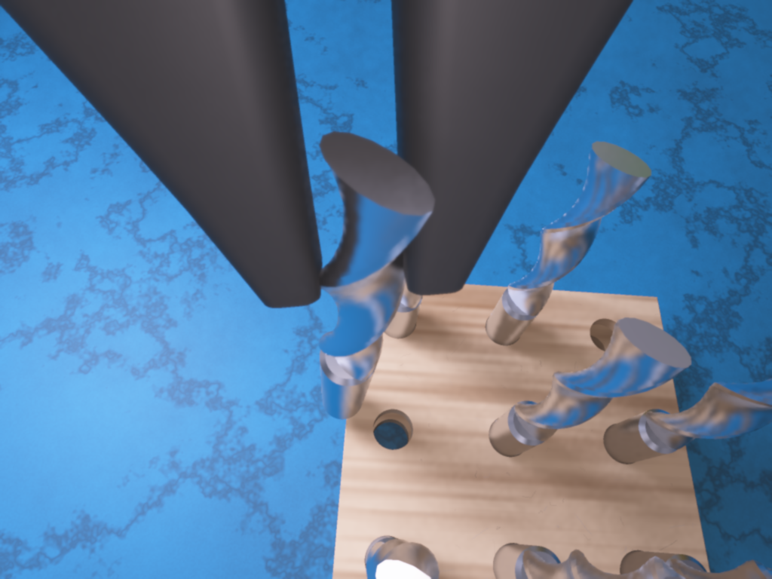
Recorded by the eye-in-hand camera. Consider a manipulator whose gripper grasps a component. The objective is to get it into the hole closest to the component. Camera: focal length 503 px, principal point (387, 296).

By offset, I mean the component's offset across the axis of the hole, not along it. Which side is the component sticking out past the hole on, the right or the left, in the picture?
left

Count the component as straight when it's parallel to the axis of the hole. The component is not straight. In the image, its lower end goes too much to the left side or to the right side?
left

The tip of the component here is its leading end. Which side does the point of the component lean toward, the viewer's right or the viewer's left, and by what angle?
The viewer's left, 3.7°

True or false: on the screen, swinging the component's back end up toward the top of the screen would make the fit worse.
False

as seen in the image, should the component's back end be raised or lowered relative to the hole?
it should be raised.

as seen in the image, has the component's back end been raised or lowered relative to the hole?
it's been lowered.

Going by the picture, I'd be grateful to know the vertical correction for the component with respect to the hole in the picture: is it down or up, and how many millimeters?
Down, 7.5 mm
